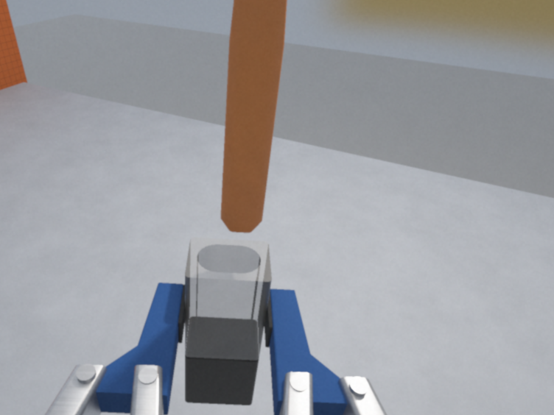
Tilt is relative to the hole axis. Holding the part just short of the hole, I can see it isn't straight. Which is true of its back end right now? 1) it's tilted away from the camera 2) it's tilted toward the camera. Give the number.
2
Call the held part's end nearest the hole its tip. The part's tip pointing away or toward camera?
away
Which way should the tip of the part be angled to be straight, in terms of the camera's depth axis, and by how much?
Toward the camera, 2°
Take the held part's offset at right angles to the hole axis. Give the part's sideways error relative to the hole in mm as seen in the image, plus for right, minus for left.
+2.6 mm
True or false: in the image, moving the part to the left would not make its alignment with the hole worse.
True
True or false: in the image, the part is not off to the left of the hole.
True
